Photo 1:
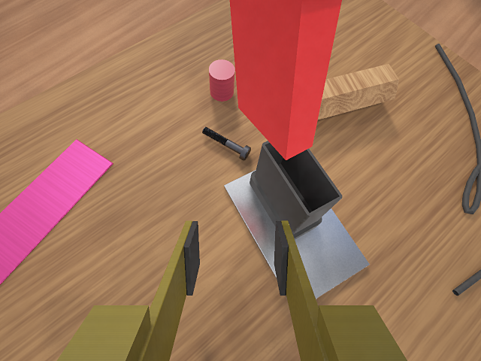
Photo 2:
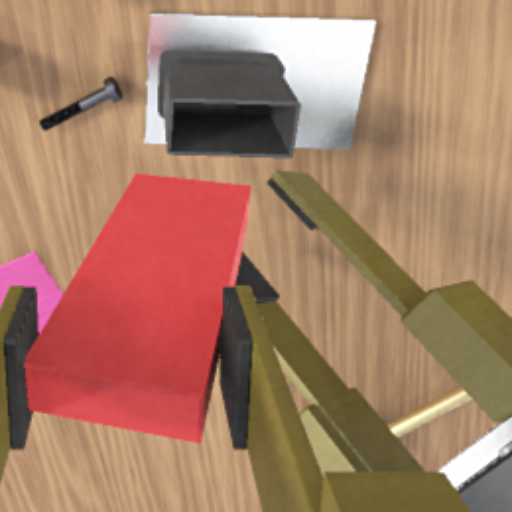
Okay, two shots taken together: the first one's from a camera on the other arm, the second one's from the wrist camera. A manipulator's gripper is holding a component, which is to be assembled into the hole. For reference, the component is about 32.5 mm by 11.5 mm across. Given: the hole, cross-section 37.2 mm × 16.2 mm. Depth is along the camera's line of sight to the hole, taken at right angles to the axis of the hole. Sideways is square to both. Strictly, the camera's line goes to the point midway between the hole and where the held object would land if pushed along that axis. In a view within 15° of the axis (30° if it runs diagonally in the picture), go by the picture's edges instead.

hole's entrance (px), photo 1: (301, 169)
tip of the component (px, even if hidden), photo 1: (273, 127)
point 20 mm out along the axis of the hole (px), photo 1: (313, 148)
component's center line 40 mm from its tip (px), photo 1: (277, 22)
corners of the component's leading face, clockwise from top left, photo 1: (240, 109), (261, 99), (309, 147), (286, 159)
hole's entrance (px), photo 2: (232, 128)
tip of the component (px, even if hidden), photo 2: (191, 196)
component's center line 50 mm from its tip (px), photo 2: (151, 298)
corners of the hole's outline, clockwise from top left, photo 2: (173, 101), (296, 105), (289, 154), (170, 151)
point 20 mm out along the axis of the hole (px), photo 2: (241, 155)
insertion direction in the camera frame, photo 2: [0.01, -0.47, 0.88]
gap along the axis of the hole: 24.2 mm
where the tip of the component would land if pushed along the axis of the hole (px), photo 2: (186, 160)
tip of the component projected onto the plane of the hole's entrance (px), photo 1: (264, 156)
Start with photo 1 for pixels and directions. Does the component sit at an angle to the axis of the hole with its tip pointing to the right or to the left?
right
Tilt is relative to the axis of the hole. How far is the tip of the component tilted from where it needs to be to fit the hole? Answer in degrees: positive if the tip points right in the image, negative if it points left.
+11°
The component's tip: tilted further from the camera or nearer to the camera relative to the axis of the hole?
nearer
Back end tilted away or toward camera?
away
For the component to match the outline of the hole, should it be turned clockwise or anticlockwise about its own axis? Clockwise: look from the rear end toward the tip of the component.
clockwise
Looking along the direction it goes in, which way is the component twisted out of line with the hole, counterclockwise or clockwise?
It's twisted 2° counterclockwise out of line.
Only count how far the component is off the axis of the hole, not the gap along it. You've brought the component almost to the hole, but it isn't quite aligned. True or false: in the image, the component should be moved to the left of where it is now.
False
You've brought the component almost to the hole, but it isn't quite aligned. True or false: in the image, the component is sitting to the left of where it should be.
True
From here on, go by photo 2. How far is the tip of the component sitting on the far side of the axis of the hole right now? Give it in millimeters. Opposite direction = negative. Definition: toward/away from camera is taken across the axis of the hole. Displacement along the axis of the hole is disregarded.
7.1
